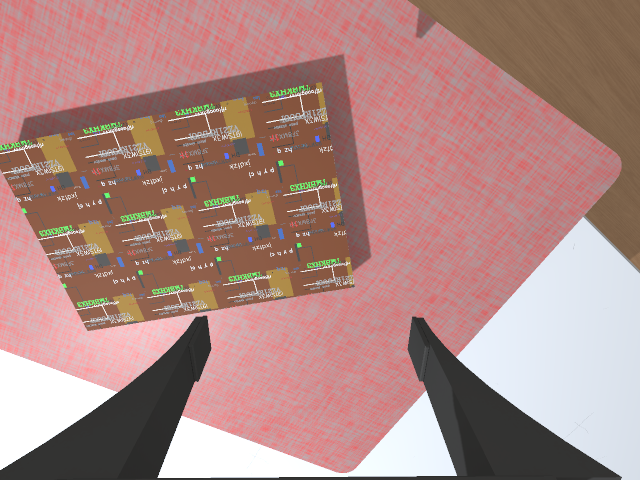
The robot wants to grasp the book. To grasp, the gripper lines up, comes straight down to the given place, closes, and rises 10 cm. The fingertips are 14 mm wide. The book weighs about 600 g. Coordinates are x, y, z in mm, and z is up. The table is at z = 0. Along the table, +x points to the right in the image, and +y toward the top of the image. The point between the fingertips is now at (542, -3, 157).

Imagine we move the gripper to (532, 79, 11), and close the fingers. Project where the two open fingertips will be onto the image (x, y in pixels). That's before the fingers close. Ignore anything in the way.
(239, 82) and (348, 84)

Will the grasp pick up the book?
No
